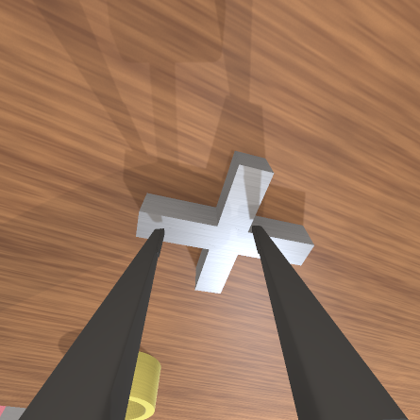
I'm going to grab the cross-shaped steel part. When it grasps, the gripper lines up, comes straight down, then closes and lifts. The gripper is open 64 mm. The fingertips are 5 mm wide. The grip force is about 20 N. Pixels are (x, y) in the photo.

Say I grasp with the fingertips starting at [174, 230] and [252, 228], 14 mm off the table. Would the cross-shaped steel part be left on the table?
Yes
